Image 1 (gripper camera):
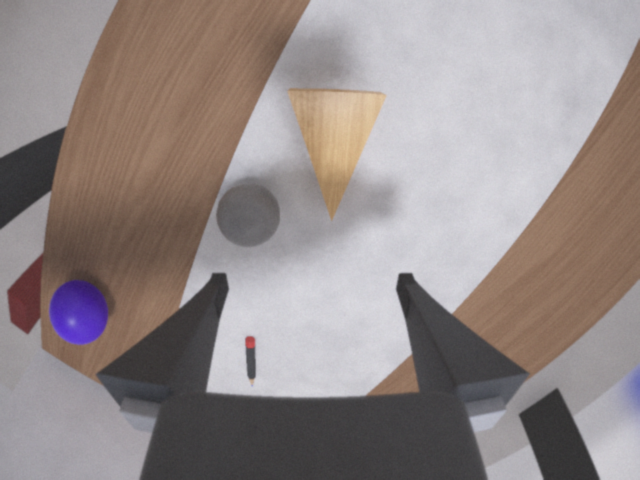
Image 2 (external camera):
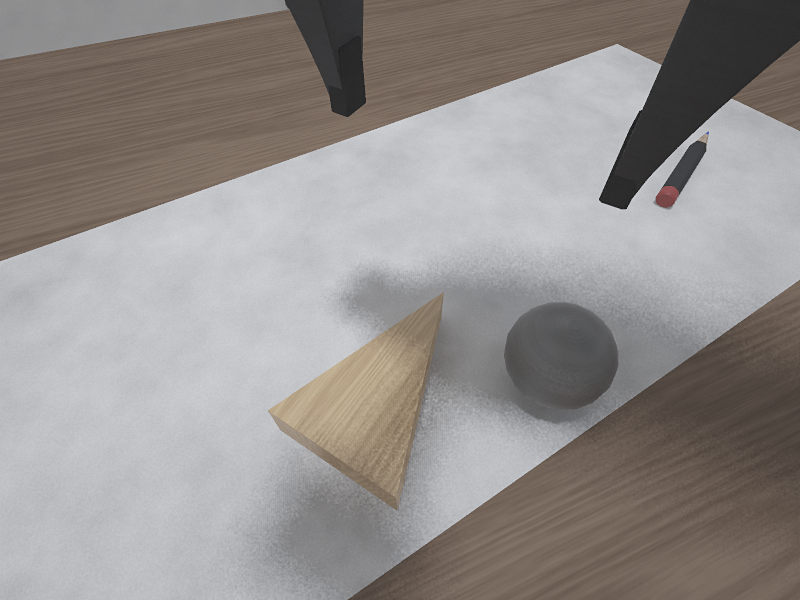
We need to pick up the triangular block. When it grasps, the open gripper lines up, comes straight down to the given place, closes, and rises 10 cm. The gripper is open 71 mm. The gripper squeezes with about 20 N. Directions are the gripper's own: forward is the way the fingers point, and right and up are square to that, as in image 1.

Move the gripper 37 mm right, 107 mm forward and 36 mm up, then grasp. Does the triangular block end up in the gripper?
No

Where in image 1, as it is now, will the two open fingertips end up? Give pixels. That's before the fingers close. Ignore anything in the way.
(315, 134) and (419, 138)

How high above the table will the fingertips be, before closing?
12 mm
